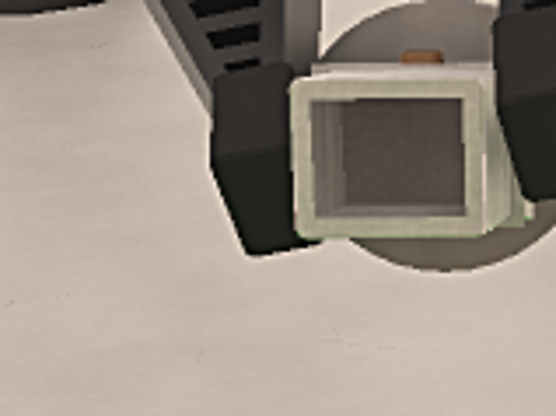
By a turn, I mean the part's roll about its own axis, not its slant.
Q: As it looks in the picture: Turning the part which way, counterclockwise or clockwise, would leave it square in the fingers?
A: counterclockwise
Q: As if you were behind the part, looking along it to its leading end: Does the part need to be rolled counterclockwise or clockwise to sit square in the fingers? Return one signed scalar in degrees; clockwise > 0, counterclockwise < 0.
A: 10
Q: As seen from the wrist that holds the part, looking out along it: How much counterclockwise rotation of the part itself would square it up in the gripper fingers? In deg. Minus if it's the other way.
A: -10
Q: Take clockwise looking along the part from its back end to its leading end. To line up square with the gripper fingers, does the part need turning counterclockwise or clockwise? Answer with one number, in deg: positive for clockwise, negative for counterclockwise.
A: 10
